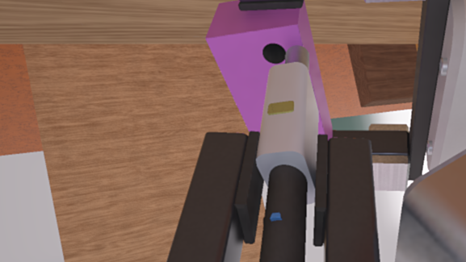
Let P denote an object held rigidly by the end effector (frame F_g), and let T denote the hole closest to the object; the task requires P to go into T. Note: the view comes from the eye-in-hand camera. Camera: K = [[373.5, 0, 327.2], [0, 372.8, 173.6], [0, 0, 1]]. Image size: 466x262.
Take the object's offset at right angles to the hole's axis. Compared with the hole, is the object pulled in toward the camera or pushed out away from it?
Pulled in

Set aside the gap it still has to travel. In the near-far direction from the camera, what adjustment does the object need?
Move it farther from the camera.

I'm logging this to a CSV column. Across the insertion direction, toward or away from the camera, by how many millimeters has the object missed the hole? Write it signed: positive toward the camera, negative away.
2.2

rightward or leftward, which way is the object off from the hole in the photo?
rightward

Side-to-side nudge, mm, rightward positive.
-6.6 mm

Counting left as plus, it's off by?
-6.6 mm
